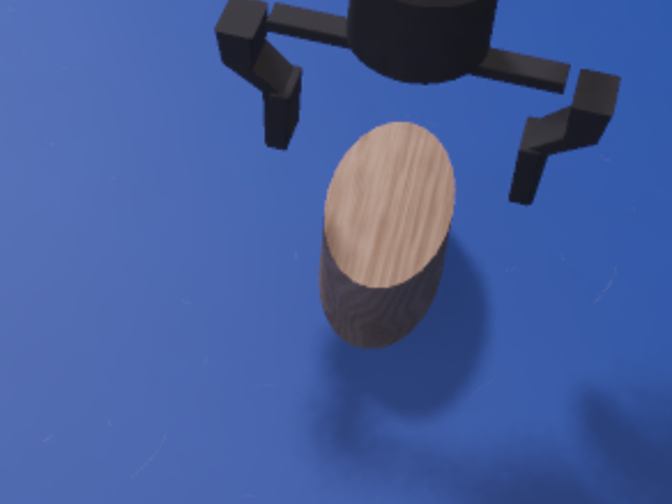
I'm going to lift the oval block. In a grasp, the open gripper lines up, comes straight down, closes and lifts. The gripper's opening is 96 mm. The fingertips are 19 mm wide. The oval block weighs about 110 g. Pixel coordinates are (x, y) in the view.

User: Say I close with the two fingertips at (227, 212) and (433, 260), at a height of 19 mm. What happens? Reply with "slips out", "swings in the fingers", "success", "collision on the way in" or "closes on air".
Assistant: collision on the way in
